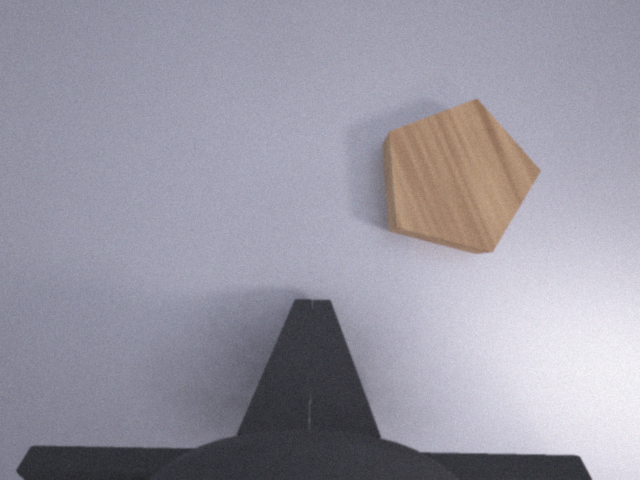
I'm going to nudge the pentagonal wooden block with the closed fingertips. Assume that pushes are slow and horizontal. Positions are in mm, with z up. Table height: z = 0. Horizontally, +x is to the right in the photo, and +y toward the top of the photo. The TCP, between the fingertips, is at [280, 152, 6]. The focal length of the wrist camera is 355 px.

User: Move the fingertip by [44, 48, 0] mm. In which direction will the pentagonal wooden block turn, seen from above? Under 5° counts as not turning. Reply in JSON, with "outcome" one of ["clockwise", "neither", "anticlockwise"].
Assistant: {"outcome": "clockwise"}
